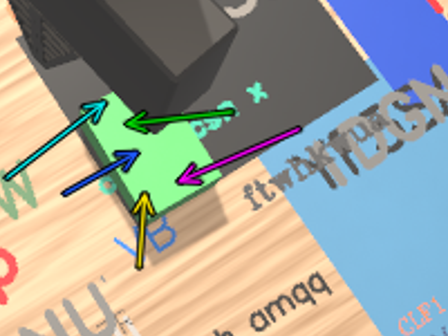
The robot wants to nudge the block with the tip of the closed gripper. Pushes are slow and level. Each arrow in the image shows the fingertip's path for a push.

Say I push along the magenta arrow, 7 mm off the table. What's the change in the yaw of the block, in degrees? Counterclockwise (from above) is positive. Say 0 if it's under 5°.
-29
